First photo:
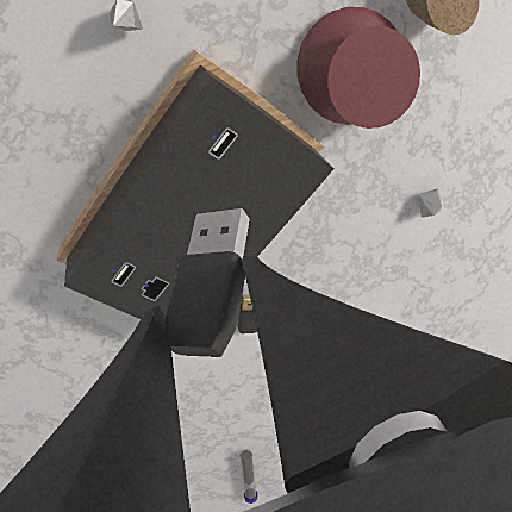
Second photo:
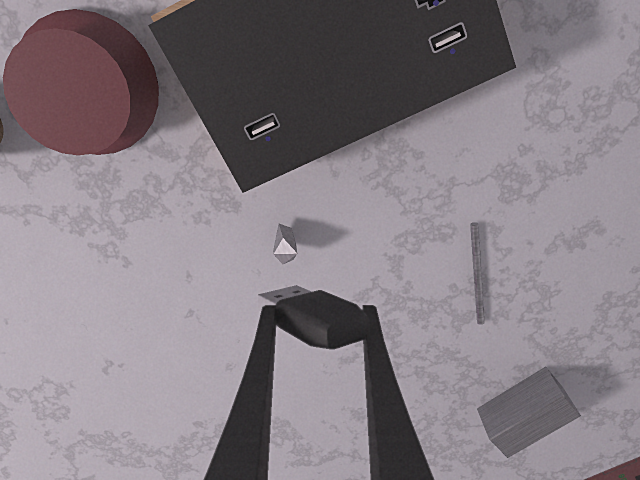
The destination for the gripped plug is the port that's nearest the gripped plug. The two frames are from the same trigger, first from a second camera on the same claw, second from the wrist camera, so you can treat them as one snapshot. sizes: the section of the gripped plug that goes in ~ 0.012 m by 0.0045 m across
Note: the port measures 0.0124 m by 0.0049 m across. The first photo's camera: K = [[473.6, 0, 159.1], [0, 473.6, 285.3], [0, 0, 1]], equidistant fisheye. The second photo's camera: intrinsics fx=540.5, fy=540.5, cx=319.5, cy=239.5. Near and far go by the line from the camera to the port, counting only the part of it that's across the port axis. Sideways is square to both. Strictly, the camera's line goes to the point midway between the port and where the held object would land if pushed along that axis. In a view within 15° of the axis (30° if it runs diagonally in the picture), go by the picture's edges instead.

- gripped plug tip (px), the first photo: (222, 216)
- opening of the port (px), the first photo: (223, 143)
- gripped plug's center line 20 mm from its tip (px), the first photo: (206, 293)
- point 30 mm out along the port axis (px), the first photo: (241, 173)
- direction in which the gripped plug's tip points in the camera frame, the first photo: [0.23, -0.89, 0.39]
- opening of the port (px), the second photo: (261, 126)
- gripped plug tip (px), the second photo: (278, 297)
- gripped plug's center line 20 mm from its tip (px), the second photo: (317, 316)
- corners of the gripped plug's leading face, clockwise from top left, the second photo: (257, 294), (296, 284), (298, 300), (258, 310)
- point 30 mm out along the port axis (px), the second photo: (255, 147)
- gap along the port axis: 88.7 mm
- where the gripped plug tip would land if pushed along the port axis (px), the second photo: (288, 186)
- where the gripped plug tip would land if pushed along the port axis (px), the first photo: (172, 106)
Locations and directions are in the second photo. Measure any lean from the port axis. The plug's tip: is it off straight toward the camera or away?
Away, by 22°.
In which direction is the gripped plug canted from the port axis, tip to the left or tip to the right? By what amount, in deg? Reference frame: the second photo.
27° left
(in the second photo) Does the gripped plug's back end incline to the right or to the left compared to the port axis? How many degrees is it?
27° right
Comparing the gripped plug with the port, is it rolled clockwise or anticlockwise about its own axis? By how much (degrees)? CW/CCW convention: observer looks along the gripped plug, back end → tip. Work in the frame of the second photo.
25° clockwise
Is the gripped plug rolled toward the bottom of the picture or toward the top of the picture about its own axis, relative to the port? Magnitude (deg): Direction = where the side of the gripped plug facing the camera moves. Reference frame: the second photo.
25° up
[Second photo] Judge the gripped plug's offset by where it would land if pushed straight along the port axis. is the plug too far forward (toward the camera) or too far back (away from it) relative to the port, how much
too far back, 22.5 mm
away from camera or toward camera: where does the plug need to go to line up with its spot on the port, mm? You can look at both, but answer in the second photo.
toward camera, 22.5 mm
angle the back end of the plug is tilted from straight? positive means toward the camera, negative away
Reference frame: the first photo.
-16°
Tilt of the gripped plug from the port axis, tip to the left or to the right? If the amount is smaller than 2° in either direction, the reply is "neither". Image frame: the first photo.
right
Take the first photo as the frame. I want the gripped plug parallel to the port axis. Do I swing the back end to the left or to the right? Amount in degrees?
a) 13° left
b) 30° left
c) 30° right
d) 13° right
c
